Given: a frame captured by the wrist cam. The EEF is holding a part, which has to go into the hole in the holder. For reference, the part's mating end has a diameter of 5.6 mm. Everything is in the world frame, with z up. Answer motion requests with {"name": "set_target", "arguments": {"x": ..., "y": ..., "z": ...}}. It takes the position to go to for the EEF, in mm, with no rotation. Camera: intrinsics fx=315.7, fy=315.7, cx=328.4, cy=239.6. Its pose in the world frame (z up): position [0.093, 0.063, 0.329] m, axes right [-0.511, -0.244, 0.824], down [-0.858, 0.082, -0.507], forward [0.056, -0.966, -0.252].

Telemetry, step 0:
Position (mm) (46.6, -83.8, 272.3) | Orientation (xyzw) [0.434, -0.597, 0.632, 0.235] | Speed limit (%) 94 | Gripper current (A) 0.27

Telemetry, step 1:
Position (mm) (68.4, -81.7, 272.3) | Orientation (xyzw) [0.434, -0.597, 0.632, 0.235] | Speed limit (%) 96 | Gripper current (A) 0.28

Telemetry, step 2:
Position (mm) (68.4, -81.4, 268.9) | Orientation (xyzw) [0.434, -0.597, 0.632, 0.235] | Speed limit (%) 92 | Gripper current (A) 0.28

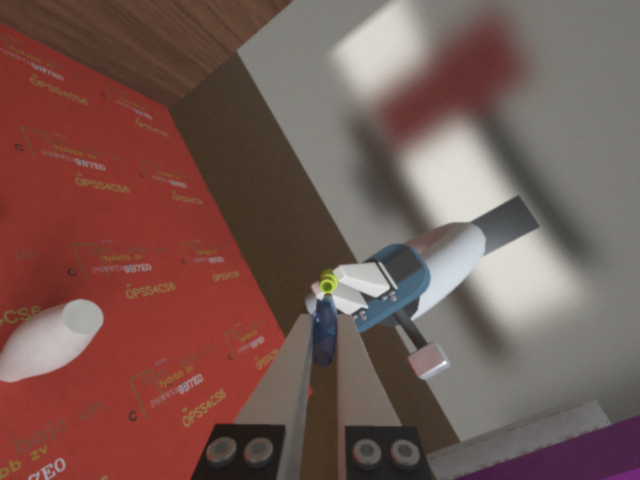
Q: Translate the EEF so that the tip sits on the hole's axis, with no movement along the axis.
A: {"name": "set_target", "arguments": {"x": 72.0, "y": -81.0, "z": 269.8}}

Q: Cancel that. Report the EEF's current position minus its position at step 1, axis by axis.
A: (0.0, 0.3, -3.4)
